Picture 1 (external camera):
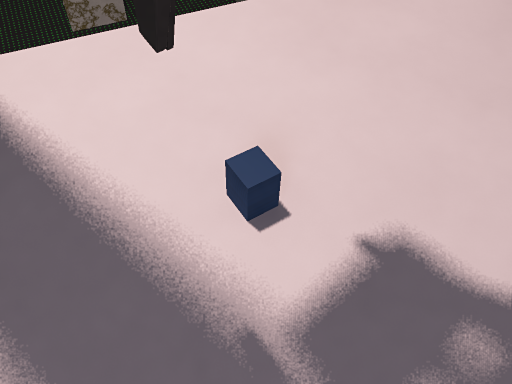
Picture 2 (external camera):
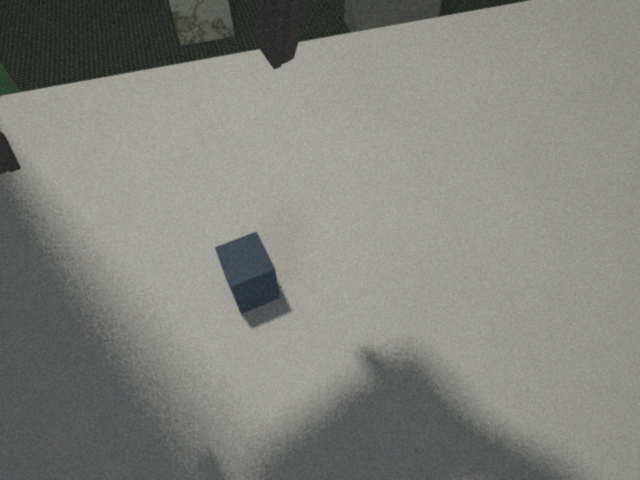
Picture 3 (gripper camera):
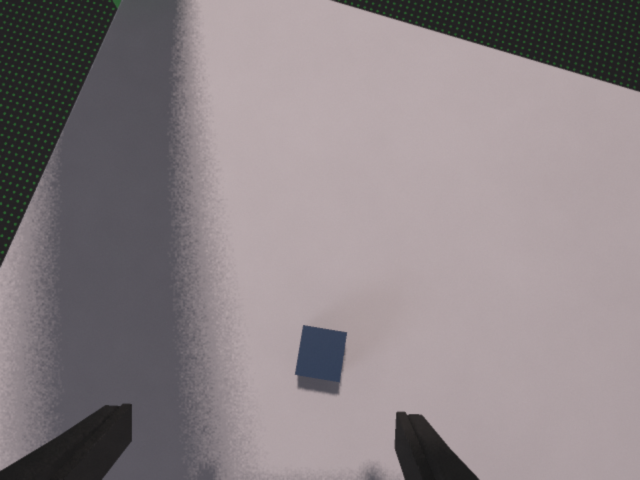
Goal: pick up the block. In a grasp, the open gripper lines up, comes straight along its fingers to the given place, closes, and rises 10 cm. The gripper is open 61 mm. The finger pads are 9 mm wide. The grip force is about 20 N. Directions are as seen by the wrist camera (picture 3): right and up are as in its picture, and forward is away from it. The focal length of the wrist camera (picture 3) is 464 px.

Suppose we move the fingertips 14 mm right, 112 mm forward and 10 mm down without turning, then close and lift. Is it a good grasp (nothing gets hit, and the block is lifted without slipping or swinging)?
Yes

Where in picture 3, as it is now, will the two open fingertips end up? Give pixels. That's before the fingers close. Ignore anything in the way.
(258, 350) and (387, 354)

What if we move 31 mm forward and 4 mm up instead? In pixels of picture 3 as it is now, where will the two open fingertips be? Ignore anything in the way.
(174, 367) and (378, 373)

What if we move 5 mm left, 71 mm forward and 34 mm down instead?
(193, 437) and (351, 442)
